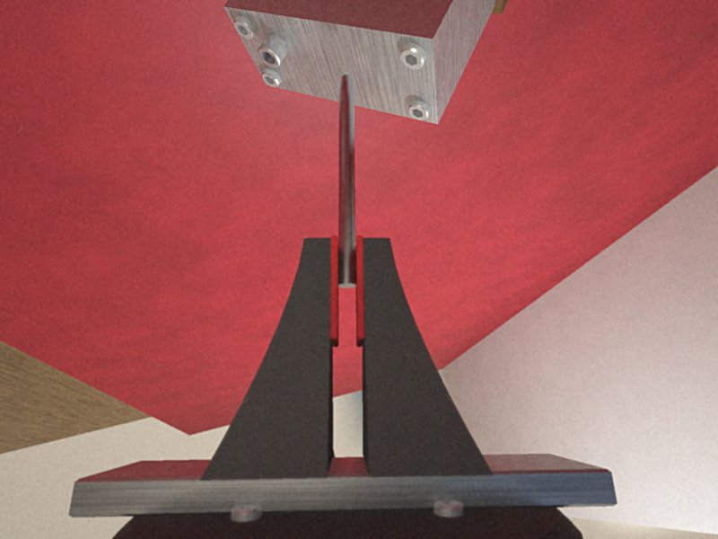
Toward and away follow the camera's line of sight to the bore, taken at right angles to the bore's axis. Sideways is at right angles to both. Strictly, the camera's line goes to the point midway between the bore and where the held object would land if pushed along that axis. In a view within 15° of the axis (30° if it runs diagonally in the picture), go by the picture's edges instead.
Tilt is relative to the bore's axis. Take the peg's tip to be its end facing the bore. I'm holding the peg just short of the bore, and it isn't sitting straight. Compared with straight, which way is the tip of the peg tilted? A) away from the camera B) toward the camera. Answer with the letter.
A

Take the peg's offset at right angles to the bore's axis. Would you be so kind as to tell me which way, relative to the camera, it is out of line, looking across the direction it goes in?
Toward the camera

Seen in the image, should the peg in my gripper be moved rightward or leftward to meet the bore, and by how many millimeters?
Leftward, 20.9 mm

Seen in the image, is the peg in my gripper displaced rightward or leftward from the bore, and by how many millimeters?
Rightward, 20.9 mm

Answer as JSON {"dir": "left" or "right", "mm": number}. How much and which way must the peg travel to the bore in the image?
{"dir": "left", "mm": 20.9}

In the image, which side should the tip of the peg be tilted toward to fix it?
Right

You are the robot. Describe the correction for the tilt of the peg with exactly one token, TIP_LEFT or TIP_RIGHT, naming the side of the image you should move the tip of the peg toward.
TIP_RIGHT

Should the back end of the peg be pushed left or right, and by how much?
Left, 22°
